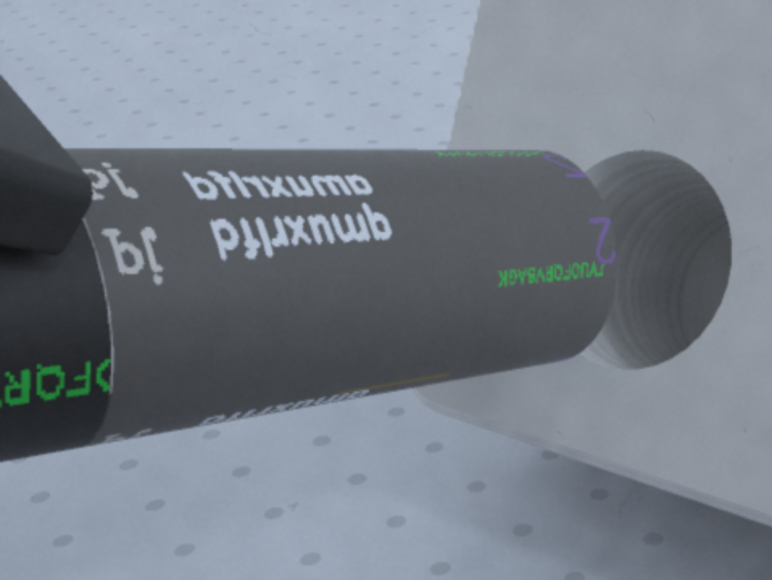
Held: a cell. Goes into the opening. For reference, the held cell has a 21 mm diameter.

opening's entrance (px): [631, 260]
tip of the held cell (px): [544, 258]
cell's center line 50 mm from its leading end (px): [18, 304]
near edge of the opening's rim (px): [726, 288]
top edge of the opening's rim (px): [662, 152]
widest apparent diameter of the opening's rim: 221 px
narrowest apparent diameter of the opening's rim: 189 px
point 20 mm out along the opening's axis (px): [528, 228]
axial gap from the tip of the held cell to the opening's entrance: 10.4 mm
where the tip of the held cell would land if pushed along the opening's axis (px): [595, 272]
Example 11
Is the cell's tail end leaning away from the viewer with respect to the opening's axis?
yes
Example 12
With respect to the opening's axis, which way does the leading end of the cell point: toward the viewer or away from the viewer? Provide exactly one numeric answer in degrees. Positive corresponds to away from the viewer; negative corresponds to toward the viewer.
-11
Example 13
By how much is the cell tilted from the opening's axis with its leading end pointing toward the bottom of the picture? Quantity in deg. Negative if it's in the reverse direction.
-15
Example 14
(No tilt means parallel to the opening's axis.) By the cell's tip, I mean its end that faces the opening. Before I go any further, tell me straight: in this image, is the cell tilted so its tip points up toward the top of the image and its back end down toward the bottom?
Yes
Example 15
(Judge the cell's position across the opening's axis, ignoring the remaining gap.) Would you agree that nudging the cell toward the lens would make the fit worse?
No
